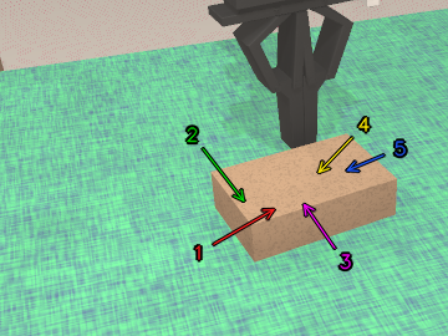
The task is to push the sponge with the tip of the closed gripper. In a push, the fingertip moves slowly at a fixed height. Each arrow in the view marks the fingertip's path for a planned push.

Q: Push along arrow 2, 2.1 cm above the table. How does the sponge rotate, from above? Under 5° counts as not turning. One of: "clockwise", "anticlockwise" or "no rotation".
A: anticlockwise
